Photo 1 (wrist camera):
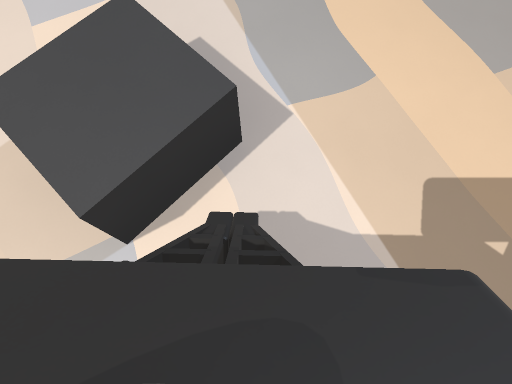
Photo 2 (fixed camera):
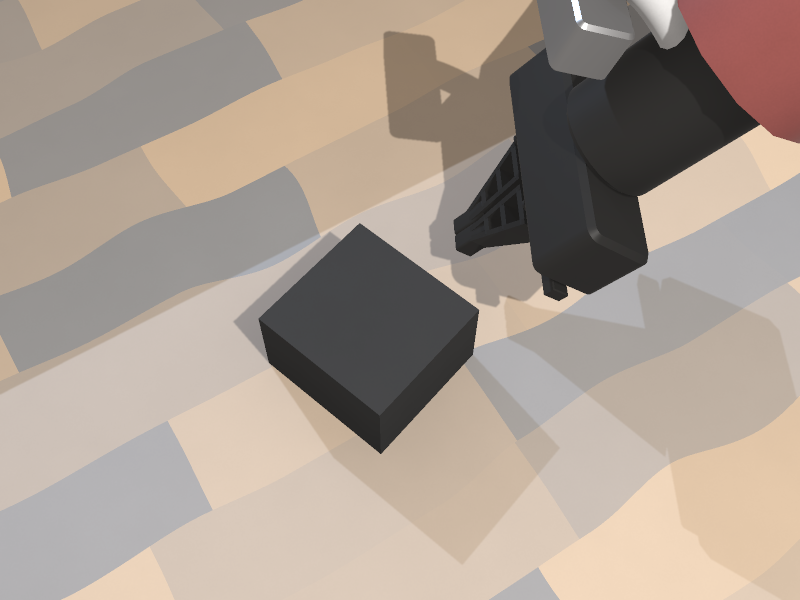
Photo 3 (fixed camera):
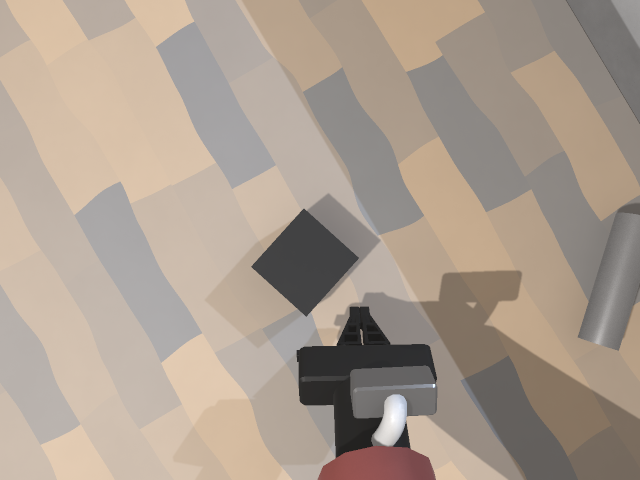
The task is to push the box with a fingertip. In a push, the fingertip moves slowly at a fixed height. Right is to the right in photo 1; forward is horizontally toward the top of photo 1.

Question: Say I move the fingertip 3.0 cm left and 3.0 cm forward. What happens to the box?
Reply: It slides along with almost no turn.
